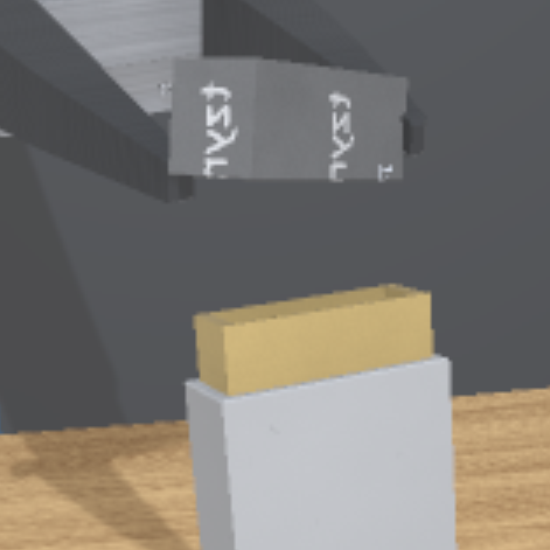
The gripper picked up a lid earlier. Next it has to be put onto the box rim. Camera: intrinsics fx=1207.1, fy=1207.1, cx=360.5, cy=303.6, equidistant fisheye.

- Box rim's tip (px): (313, 303)
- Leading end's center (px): (292, 177)
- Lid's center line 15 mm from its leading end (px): (295, 106)
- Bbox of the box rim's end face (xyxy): [194, 284, 430, 326]
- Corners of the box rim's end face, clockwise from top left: (194, 315), (393, 284), (430, 293), (222, 326)
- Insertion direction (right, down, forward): [0.06, 0.98, 0.19]
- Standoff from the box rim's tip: 26.2 mm
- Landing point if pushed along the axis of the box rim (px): (300, 299)
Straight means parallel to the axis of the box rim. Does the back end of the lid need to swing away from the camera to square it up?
No
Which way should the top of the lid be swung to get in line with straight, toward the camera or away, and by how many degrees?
Toward the camera, 3°
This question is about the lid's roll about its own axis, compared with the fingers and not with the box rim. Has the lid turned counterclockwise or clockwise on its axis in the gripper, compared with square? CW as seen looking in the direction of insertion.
Counterclockwise
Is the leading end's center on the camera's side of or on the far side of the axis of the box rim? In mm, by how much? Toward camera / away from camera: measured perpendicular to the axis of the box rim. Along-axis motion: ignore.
Unclear from this view: probably between 7.0 mm to the camera's side and 9.0 mm to the far side. I'd look again from closer, or from another side.
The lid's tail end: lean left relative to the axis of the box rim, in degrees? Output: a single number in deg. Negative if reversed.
-6
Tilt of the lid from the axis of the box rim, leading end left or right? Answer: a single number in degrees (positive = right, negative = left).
-6
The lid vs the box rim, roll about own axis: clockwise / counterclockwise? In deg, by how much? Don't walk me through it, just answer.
27 deg counterclockwise
